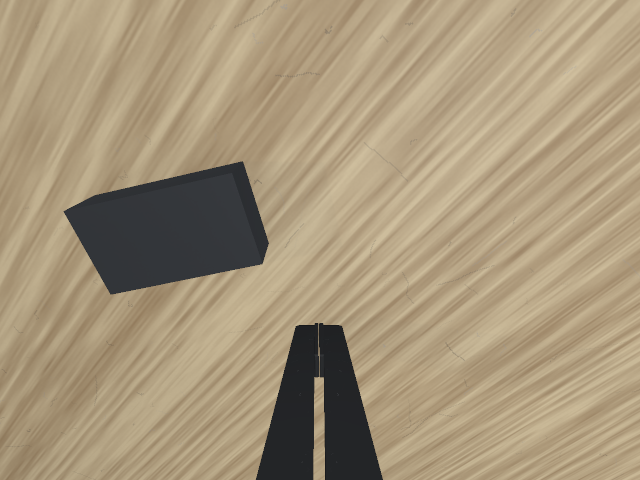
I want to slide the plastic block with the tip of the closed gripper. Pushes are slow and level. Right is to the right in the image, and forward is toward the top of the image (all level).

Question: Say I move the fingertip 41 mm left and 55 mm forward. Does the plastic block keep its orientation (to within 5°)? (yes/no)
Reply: no

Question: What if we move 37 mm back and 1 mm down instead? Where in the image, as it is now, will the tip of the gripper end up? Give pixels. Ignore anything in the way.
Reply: [319, 400]

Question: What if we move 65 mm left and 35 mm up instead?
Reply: [95, 414]

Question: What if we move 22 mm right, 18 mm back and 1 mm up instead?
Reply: [375, 370]

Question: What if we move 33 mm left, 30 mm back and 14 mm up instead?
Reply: [230, 421]
